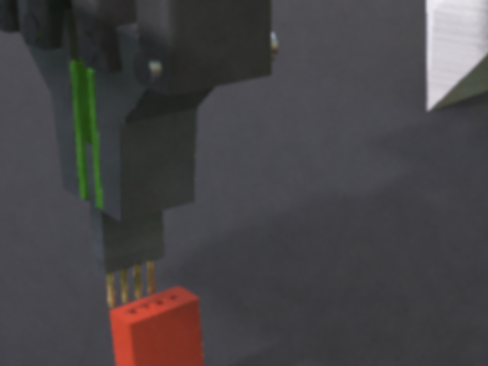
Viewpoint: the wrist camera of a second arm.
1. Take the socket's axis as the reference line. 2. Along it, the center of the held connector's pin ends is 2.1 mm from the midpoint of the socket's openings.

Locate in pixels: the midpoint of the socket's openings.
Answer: (154, 304)
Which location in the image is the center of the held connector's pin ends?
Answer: (132, 299)
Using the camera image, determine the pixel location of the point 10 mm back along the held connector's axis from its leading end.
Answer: (128, 243)
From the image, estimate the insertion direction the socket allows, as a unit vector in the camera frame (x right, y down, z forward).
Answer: [0.06, 0.90, 0.44]
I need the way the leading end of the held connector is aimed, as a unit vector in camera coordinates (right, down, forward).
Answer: [0.02, 0.91, 0.41]
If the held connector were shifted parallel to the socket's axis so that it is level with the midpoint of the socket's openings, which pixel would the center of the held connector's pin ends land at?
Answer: (133, 311)
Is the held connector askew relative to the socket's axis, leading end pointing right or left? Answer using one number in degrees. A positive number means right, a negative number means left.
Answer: -2
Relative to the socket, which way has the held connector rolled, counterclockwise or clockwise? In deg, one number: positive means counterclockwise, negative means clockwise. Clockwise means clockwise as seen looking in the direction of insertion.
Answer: 0
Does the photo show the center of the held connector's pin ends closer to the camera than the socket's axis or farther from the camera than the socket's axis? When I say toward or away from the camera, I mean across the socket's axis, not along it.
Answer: Closer
